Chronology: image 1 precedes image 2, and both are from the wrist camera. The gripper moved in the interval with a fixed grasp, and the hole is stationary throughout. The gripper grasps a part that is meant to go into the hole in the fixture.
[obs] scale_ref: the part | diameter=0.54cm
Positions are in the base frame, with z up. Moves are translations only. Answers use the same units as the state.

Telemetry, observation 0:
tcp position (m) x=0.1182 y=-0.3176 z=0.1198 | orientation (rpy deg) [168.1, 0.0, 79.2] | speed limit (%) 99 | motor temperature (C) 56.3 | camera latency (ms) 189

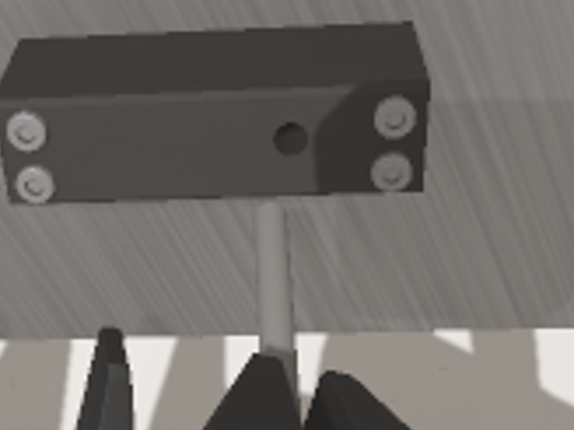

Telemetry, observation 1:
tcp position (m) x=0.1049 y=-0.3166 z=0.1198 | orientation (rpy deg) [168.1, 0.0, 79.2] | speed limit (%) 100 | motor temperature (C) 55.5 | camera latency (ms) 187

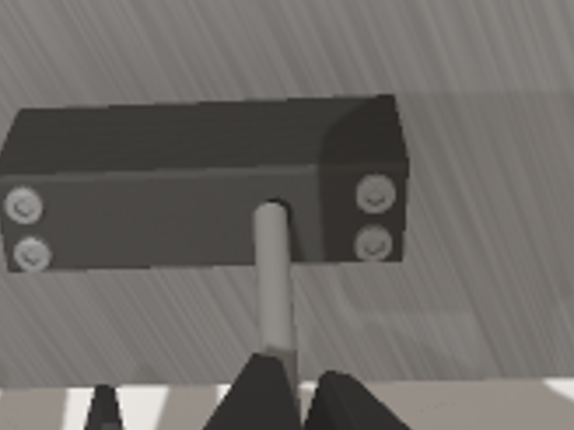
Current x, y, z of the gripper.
x=0.1049 y=-0.3166 z=0.1198
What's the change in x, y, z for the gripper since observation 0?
x=-0.0133 y=0.0010 z=0.0000
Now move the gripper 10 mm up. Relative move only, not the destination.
x=0.0000 y=0.0000 z=0.0100
